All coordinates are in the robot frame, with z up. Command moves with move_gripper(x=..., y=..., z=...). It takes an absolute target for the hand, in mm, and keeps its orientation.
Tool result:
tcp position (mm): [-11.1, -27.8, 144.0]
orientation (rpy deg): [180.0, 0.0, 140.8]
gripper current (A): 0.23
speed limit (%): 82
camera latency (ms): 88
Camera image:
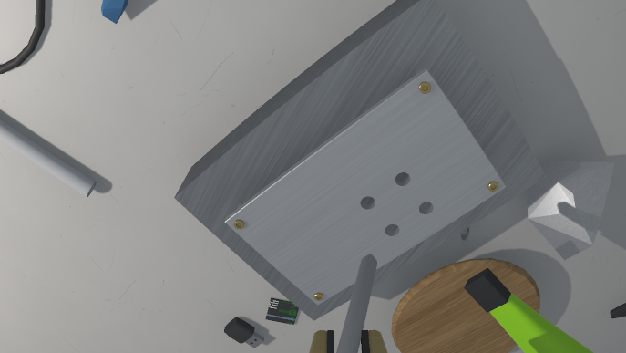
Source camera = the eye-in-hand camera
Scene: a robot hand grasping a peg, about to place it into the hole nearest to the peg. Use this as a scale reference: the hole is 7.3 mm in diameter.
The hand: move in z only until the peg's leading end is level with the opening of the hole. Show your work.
Now at [-11.1, -27.8, 144.0]
Move by [0.0, 0.0, -39.7]
x: -11.1 + 0.0 = -11.1
y: -27.8 + 0.0 = -27.8
z: 144.0 - 39.7 = 104.3
Answer: move_gripper(x=-11.1, y=-27.8, z=104.3)
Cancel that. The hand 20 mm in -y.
move_gripper(x=-11.1, y=-47.8, z=144.0)
